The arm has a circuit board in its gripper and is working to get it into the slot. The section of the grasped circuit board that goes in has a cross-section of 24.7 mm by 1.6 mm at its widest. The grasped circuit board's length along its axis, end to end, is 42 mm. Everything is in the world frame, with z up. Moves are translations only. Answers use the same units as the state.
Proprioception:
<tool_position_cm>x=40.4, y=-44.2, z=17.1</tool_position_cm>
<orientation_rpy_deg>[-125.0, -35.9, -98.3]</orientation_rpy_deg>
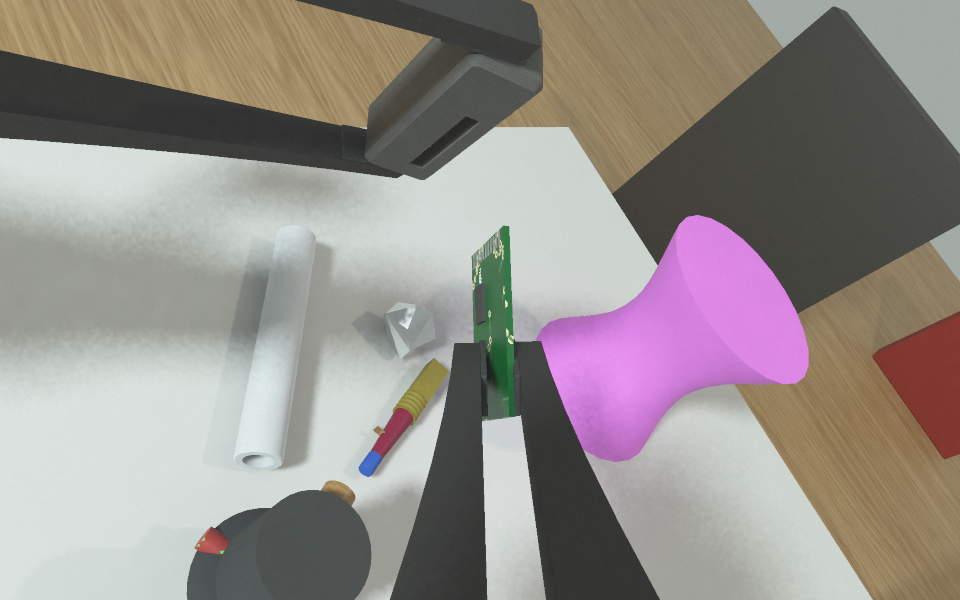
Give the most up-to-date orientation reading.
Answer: [-125.0, -35.9, -98.3]
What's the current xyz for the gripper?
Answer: x=40.4, y=-44.2, z=17.1
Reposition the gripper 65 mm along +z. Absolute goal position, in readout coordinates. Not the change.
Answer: x=40.4, y=-44.2, z=23.6
